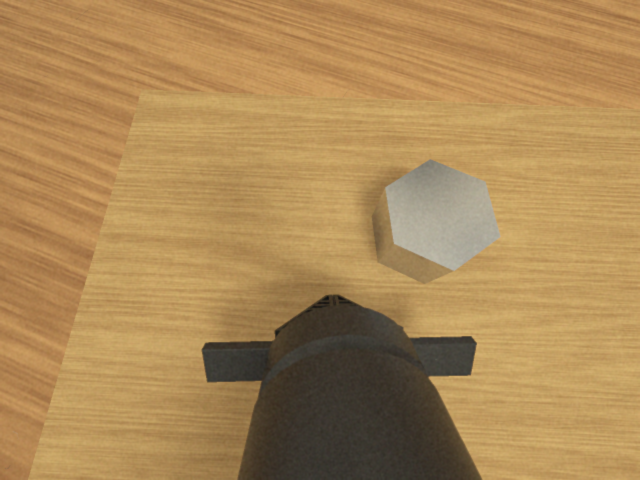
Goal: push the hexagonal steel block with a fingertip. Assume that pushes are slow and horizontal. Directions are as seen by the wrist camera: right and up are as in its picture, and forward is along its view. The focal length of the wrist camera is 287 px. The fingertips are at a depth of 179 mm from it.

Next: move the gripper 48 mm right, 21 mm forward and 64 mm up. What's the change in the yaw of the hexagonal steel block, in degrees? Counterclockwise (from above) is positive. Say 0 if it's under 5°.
-24

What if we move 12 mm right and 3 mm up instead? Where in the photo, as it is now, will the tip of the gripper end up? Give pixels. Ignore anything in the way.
[352, 296]

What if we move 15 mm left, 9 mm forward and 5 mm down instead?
[309, 306]
